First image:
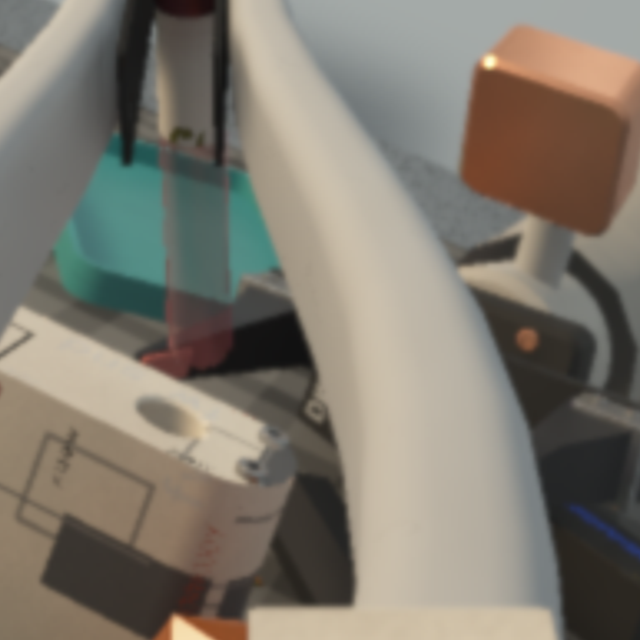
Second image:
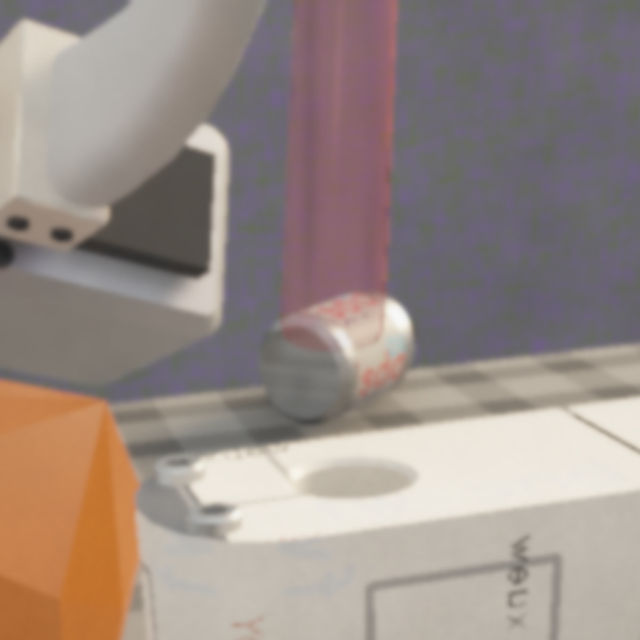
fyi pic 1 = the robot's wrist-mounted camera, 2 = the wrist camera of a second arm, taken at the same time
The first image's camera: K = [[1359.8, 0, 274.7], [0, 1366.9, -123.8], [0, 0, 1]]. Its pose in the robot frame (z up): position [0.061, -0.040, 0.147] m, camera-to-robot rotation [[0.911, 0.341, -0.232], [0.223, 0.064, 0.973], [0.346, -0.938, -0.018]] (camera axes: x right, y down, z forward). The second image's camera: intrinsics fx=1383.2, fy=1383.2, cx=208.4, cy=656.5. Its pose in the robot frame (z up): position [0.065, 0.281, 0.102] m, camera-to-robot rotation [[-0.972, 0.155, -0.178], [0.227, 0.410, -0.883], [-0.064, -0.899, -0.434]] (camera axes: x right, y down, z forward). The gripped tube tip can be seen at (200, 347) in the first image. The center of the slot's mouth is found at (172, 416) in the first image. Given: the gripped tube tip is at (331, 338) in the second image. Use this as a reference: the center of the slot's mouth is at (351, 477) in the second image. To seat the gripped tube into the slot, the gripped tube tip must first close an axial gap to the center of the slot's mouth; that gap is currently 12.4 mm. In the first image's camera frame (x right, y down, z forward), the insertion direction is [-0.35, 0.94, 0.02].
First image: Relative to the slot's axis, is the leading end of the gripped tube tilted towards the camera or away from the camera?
away
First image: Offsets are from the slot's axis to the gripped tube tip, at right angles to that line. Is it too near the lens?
Yes
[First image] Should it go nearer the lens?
No
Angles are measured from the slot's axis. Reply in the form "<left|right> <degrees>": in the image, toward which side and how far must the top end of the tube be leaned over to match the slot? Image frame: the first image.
right 17
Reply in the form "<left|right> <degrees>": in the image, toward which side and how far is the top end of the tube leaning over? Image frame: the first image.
left 17
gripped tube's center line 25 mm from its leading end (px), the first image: (196, 213)
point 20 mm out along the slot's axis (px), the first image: (217, 293)
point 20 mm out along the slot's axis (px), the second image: (347, 255)
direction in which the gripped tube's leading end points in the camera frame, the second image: [-0.05, 1.00, -0.08]
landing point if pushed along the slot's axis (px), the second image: (335, 470)
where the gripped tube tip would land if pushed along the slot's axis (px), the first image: (171, 424)
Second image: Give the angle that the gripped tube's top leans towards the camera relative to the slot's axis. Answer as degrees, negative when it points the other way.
-31
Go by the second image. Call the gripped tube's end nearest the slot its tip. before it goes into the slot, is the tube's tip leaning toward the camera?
yes
